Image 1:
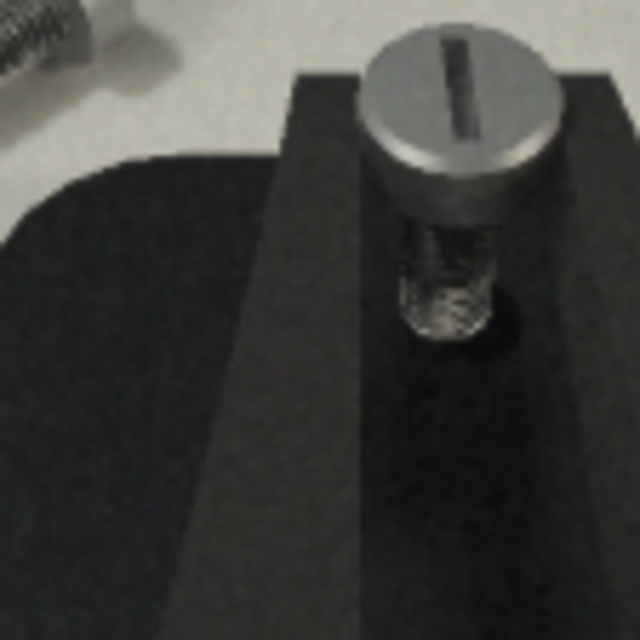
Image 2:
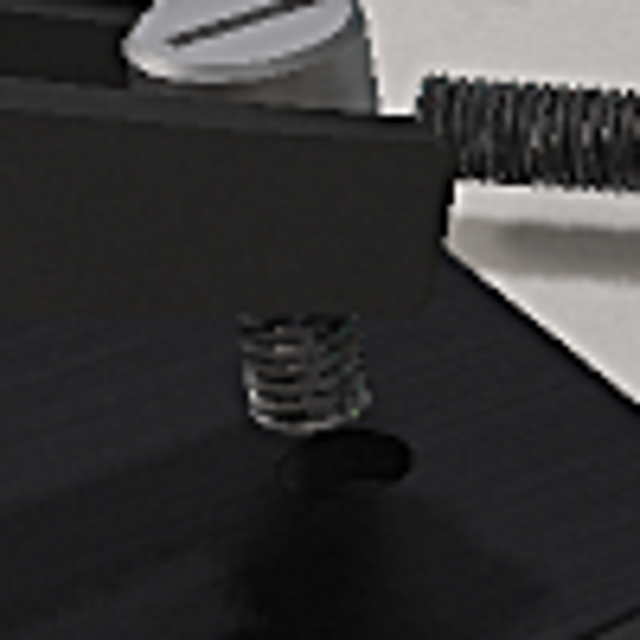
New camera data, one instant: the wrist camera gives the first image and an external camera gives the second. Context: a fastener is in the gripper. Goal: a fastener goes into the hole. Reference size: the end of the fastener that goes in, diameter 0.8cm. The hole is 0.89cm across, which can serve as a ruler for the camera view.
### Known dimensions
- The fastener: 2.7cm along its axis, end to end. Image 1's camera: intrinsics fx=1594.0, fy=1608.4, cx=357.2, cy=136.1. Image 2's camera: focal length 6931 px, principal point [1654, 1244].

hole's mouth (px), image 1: [474, 319]
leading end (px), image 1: [445, 304]
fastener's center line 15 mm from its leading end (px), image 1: [453, 194]
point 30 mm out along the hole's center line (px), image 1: [529, 86]
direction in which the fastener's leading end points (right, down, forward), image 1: [0.00, 0.66, 0.75]
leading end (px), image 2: [312, 407]
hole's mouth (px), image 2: [345, 463]
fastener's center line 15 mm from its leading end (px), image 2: [275, 198]
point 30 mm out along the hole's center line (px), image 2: [290, 52]
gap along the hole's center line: 3.0 mm
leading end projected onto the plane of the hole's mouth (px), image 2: [317, 446]
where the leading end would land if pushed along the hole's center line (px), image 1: [441, 324]

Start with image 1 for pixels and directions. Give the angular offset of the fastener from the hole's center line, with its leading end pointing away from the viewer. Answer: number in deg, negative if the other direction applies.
1.4

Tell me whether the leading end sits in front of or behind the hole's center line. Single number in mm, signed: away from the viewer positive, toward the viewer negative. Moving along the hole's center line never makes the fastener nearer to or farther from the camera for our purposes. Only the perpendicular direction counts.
-1.3

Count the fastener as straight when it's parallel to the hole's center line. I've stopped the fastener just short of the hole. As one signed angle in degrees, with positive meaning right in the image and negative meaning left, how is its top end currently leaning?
-4.4°

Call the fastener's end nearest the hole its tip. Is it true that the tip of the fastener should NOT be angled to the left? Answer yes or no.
no

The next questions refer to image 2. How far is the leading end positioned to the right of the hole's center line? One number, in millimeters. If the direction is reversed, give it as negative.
-1.6

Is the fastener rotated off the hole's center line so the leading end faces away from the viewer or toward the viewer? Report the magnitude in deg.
toward, 4.2°

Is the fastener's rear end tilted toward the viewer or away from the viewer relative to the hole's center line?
away
